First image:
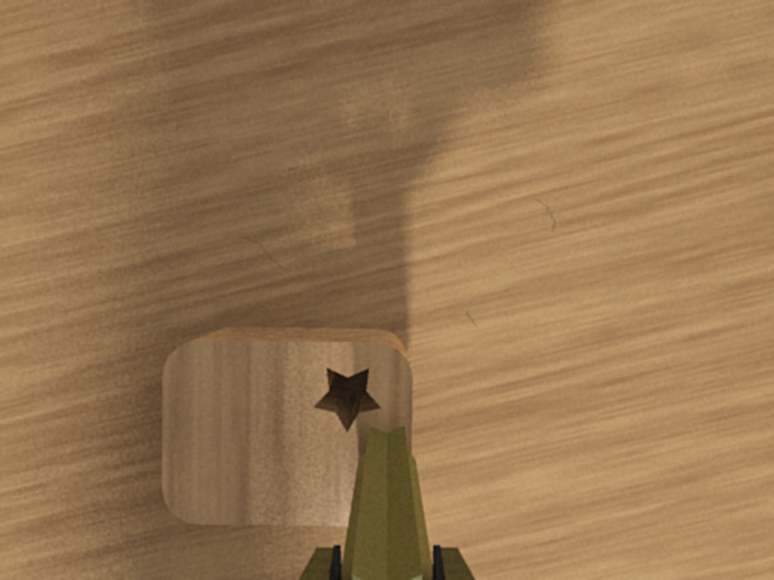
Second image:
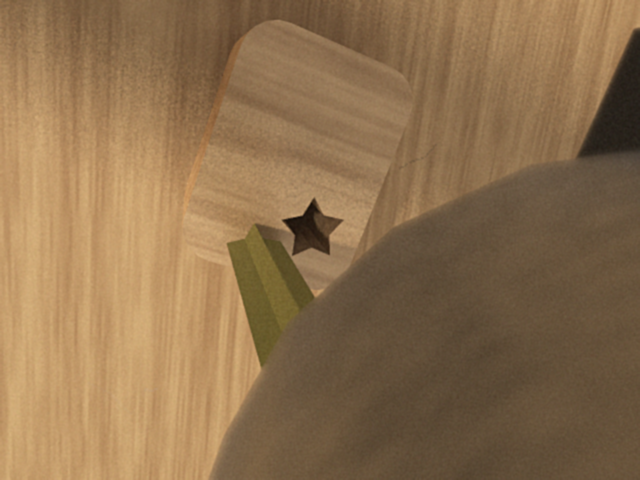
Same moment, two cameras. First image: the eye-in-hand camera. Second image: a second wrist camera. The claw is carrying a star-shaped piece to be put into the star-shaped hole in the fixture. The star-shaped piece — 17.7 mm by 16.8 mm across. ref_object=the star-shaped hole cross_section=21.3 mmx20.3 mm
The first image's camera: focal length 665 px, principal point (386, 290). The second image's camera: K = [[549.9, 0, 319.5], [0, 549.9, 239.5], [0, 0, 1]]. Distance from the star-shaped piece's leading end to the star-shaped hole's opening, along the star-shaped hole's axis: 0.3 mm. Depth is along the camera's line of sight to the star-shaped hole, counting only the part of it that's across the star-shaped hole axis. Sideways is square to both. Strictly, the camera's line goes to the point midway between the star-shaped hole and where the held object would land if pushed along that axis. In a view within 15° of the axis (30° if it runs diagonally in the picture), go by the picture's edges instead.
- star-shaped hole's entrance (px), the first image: (347, 396)
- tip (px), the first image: (387, 449)
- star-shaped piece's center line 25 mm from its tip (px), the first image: (387, 473)
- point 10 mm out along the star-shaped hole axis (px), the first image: (345, 403)
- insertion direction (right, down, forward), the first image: [-0.01, -0.03, 1.00]
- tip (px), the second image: (253, 250)
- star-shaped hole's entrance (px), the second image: (312, 229)
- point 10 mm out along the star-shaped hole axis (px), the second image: (319, 238)
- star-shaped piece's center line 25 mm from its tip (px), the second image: (264, 276)
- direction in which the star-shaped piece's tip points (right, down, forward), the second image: [-0.24, -0.27, 0.93]
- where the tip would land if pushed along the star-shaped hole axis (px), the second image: (253, 250)
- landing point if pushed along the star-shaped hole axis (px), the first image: (386, 449)
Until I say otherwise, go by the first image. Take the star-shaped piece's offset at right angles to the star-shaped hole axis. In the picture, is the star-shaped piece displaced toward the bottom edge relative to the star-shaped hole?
Yes
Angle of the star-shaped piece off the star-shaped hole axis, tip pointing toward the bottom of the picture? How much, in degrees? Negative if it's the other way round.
+0.9
